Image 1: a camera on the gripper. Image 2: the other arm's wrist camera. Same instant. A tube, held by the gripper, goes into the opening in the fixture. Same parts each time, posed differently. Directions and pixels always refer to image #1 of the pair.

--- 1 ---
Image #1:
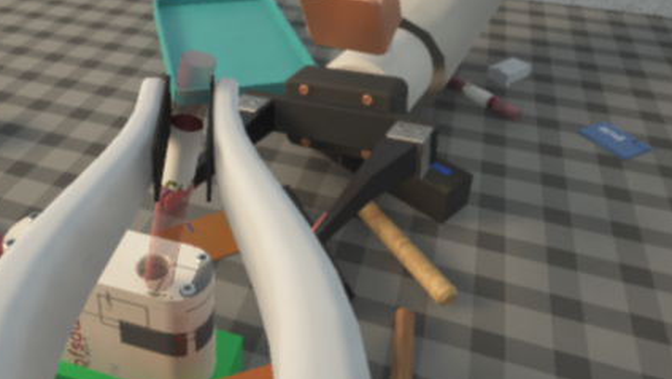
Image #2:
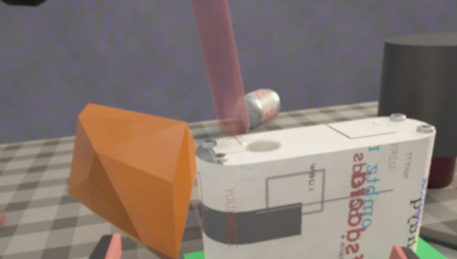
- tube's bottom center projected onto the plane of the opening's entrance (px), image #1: (158, 288)
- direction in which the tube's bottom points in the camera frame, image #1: [-0.18, 0.88, 0.44]

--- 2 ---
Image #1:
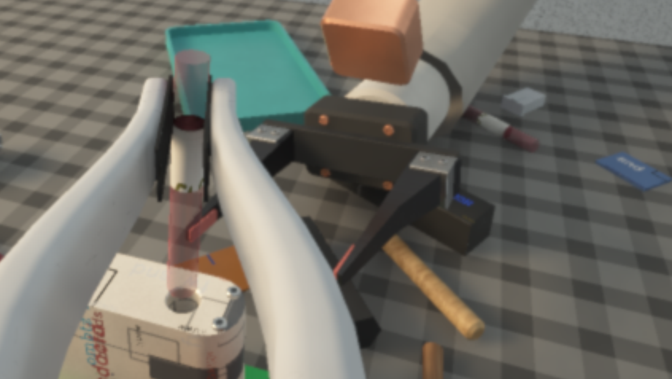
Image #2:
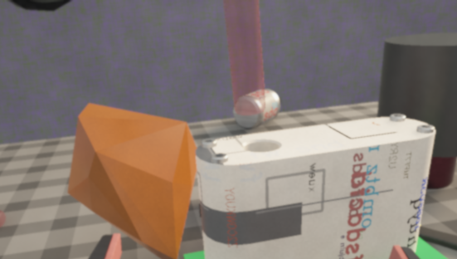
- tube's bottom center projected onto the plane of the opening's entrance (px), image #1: (182, 311)
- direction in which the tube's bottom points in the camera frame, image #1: [-0.07, 0.91, 0.42]

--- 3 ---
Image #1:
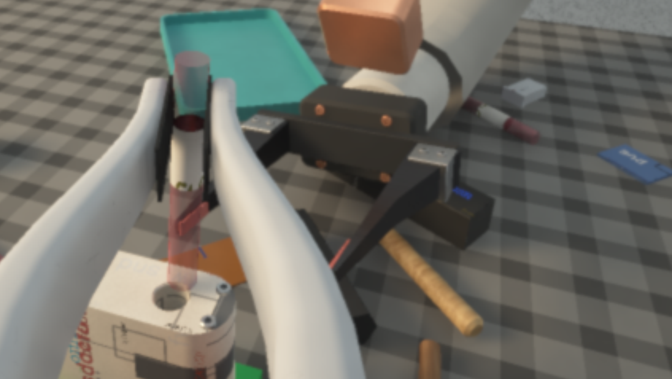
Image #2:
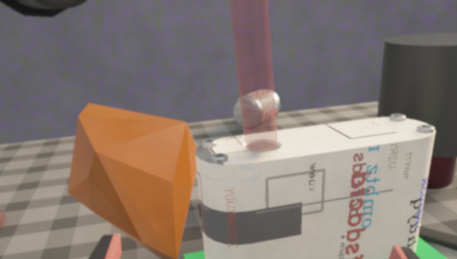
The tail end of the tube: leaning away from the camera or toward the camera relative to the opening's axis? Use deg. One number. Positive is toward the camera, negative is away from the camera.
2
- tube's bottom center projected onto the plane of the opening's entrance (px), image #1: (182, 285)
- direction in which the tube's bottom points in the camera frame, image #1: [-0.07, 0.89, 0.46]

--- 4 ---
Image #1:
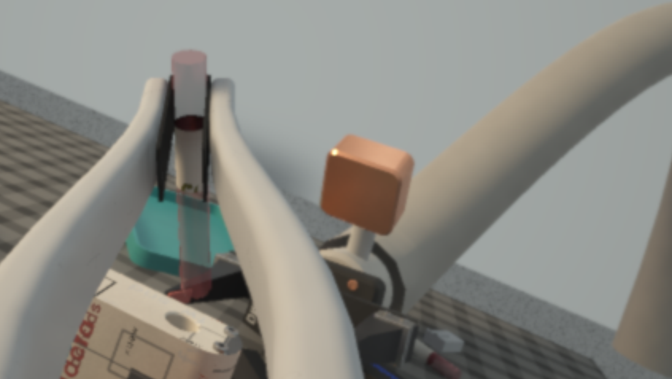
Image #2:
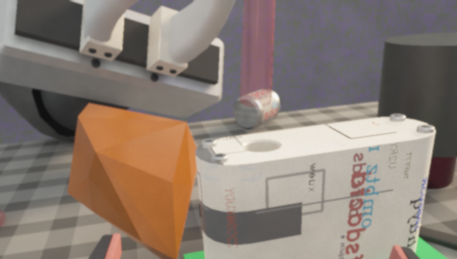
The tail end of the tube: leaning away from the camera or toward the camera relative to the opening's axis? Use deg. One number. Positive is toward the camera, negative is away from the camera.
26
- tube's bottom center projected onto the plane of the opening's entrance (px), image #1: (182, 325)
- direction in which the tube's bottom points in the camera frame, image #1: [0.00, 0.91, 0.42]

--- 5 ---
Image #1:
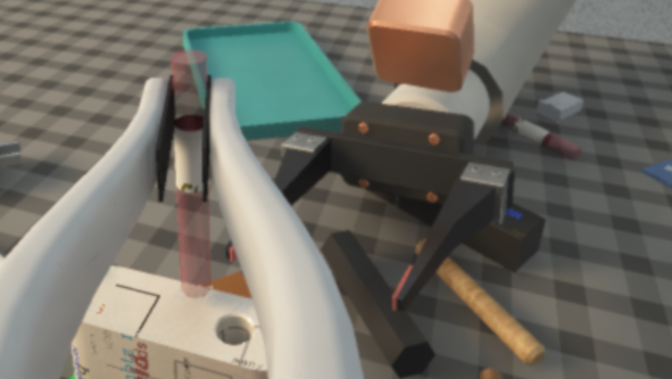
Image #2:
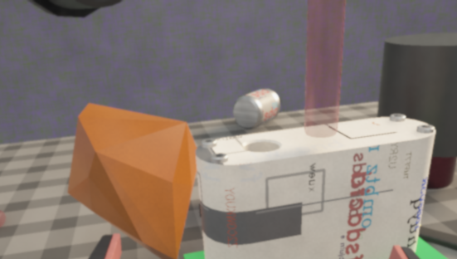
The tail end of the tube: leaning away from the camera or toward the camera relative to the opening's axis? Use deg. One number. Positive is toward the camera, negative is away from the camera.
0
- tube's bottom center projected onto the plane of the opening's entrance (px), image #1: (196, 298)
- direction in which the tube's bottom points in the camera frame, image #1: [0.00, 0.91, 0.42]
